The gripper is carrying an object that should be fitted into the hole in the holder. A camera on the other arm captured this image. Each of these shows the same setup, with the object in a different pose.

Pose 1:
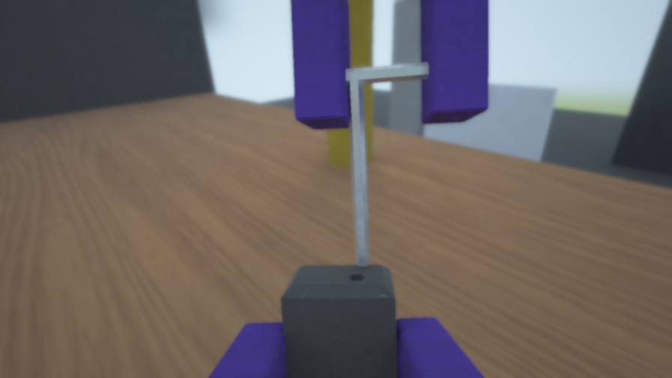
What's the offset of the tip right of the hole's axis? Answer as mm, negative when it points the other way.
1.5
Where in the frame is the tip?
[362, 264]

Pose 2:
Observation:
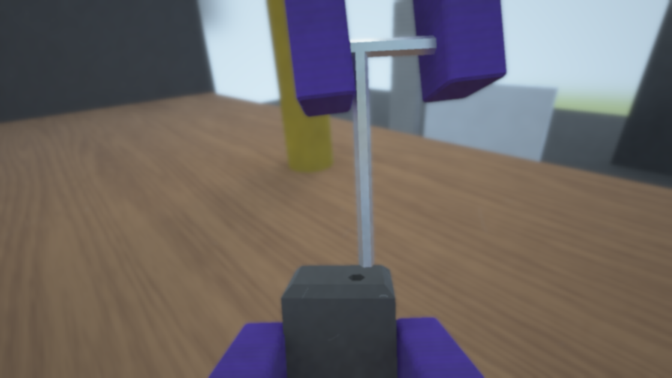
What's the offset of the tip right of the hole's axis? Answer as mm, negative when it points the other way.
2.2
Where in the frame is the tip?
[366, 265]

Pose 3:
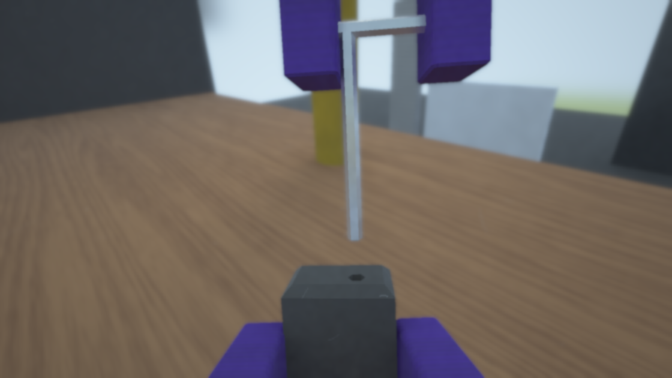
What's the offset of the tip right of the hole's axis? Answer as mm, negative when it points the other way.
0.0
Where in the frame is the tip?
[355, 239]

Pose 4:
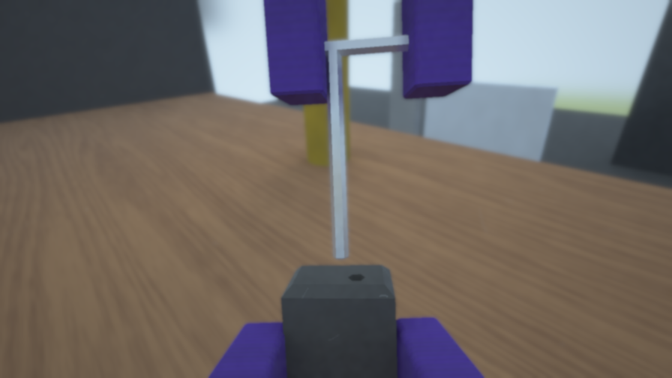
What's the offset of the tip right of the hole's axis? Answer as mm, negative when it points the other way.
-3.1
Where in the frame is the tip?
[340, 257]

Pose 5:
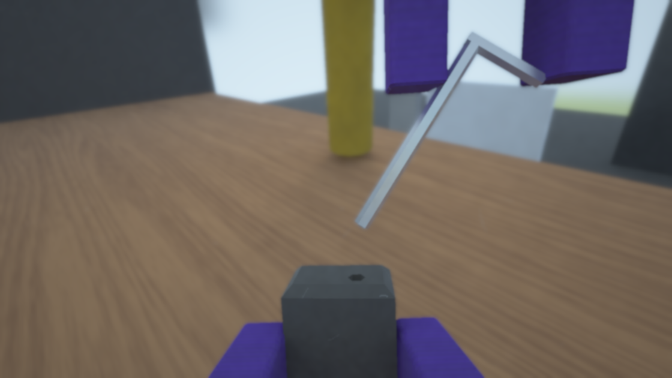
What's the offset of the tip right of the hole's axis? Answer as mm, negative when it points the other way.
1.3
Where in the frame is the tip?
[360, 225]
